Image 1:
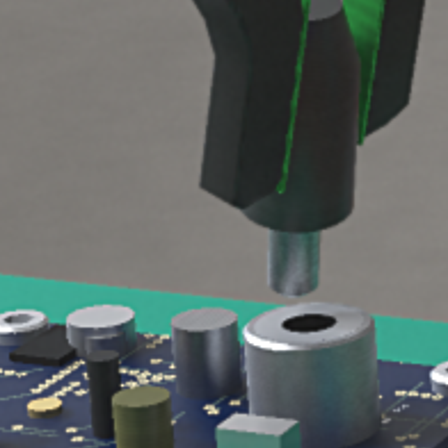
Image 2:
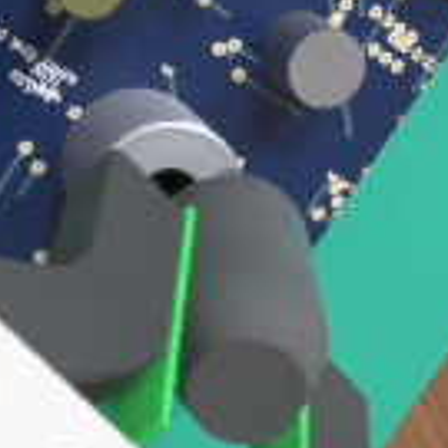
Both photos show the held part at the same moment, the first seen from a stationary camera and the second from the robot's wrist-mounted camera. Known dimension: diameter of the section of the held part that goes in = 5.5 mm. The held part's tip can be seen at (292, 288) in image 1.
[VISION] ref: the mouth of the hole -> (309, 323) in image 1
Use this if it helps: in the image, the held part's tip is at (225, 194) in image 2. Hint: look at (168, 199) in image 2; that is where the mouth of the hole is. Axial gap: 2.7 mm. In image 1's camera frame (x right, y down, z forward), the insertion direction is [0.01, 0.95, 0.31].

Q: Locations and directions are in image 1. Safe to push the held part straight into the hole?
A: No. Swing the held part's rear end 5.1 deg left and 14.3 deg farther from the camera, pivoting on its tip. Move the held part 1 mm right and 4 mm closer to the camera. Then slide it straight in.
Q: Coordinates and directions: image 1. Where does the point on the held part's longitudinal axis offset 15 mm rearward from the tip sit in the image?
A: (297, 170)
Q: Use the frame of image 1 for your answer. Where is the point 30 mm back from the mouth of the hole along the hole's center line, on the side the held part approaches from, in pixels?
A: (290, 55)
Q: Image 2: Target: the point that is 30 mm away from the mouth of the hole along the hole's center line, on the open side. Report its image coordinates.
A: (281, 329)
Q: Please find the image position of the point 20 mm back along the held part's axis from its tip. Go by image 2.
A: (235, 293)
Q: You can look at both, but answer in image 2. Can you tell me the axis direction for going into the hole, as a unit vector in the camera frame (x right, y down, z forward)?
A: [-0.32, -0.31, 0.89]
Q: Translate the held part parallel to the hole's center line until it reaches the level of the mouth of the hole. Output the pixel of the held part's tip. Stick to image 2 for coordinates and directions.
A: (215, 184)
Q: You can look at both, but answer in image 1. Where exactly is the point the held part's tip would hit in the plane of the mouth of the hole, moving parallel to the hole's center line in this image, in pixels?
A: (294, 311)
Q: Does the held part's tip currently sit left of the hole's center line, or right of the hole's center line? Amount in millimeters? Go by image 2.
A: 4 mm right
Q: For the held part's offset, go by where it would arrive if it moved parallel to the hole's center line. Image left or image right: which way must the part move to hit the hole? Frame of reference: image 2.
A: Image left
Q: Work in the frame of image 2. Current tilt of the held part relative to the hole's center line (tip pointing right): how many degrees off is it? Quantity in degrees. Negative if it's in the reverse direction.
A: 14.8
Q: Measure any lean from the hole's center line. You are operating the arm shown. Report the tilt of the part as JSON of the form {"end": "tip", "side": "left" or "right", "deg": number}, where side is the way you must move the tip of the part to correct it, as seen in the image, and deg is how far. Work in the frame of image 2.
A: {"end": "tip", "side": "left", "deg": 14.8}
